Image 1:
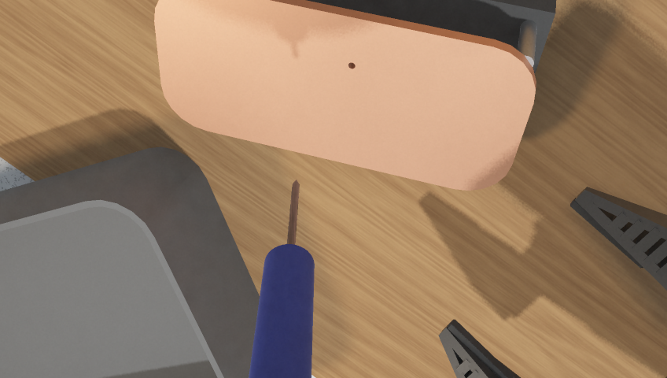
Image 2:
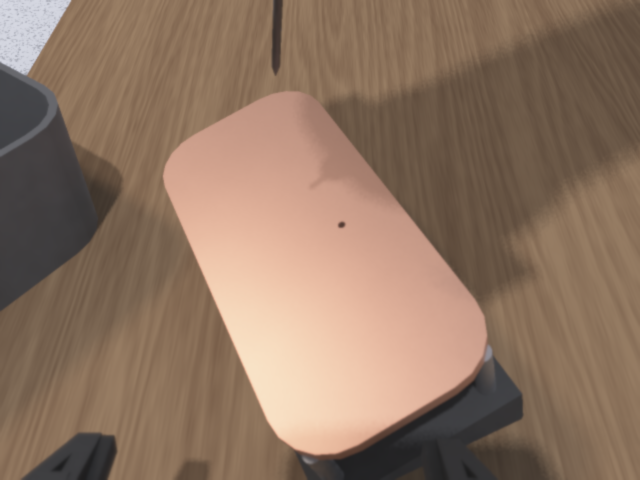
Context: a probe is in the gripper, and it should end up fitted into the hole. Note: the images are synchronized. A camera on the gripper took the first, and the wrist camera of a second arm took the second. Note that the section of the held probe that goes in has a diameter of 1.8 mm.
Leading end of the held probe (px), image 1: [296, 180]
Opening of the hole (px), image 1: [351, 65]
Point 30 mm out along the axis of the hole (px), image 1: [326, 125]
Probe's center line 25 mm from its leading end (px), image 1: [291, 234]
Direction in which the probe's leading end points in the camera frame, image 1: [-0.01, -0.48, 0.88]
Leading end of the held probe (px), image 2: [275, 75]
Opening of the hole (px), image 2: [341, 224]
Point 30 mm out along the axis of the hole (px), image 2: [311, 149]
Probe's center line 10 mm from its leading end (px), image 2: [276, 38]
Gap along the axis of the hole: 52 mm
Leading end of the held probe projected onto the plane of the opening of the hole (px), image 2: [336, 222]
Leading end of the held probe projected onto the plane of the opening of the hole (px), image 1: [345, 66]

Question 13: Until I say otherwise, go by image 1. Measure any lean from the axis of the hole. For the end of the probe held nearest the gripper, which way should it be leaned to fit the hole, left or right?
left

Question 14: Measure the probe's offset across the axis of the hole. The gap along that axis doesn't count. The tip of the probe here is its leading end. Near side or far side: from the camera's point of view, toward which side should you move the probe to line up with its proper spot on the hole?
Near side

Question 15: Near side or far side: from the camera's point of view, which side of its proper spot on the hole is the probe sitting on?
Far side

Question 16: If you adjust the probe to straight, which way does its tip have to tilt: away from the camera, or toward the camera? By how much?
Toward the camera, 19 degrees

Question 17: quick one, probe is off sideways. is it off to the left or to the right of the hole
to the left

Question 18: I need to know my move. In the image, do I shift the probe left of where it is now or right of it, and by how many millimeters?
Right of it, 2 mm
